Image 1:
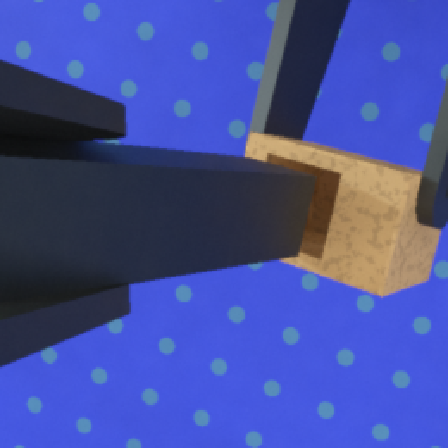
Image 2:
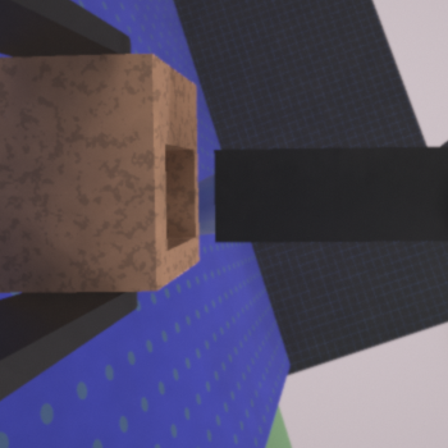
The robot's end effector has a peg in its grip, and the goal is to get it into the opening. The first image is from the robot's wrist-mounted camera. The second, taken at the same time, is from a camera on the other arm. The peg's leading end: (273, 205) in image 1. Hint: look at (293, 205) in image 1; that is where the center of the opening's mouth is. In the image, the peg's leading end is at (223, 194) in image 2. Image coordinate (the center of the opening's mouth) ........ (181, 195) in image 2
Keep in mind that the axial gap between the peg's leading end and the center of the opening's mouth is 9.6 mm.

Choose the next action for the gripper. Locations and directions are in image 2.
It's lined up and straight, so guide it straight in.

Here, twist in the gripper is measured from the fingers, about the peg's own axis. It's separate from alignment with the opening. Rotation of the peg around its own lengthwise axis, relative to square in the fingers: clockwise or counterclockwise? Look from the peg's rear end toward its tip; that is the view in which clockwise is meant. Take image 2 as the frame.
clockwise

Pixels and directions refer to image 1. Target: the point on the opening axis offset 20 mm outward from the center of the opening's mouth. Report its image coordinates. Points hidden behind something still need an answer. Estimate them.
(247, 205)

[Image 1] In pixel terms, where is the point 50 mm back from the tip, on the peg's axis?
(107, 209)

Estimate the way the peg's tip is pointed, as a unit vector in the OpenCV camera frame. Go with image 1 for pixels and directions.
[0.42, -0.01, 0.91]

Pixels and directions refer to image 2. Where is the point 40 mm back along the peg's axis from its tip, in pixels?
(401, 192)

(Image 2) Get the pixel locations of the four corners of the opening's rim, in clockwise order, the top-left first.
(164, 143), (194, 149), (195, 237), (166, 251)

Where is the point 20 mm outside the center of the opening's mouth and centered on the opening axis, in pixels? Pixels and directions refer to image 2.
(269, 193)

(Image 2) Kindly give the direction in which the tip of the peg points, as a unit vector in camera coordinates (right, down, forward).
[-1.00, 0.01, 0.02]

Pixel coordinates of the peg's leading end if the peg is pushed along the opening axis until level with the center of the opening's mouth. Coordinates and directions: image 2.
(182, 195)

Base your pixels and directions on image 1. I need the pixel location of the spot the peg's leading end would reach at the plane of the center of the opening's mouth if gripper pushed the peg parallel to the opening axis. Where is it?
(294, 205)
